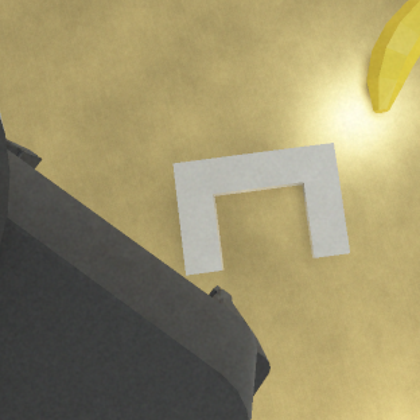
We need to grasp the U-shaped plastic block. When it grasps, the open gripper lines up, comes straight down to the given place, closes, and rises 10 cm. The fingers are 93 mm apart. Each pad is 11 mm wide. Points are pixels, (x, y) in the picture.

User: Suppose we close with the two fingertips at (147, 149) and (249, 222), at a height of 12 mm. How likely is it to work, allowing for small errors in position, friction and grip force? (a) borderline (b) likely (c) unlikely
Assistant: b
